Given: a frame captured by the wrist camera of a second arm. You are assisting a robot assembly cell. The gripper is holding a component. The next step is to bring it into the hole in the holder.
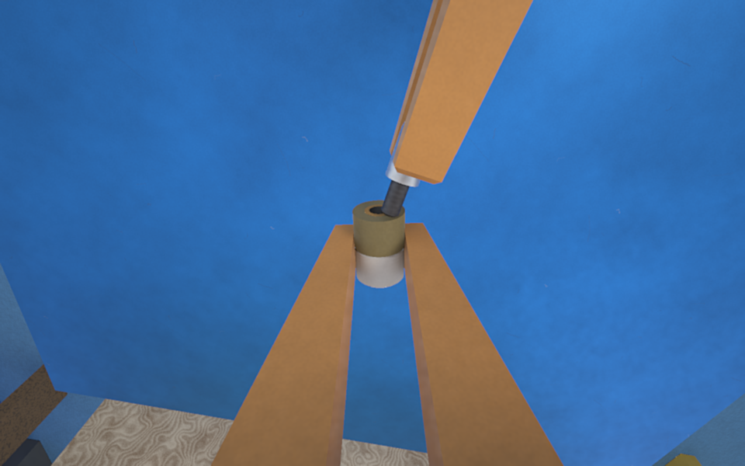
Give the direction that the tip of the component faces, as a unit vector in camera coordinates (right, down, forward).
[-0.31, 0.87, 0.39]
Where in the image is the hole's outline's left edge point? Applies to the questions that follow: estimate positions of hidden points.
[368, 210]
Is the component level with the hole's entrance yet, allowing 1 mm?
Yes
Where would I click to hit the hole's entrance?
[378, 210]
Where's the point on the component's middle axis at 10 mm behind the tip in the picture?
[400, 182]
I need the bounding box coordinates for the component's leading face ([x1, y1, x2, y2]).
[382, 211, 395, 217]
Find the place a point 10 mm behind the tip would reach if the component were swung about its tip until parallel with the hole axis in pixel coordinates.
[388, 182]
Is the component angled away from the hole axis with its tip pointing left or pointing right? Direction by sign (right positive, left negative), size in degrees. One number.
-19
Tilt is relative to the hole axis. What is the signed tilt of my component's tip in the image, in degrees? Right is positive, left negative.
-19°
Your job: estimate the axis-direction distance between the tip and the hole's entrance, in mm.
1 mm
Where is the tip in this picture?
[389, 214]
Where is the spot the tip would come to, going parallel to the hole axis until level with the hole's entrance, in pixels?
[389, 217]
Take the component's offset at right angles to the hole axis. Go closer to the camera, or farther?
Farther.
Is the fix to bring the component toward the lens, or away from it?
Away from the lens, 5 mm.
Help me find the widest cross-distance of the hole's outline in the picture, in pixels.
20 px
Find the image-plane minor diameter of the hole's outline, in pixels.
8 px
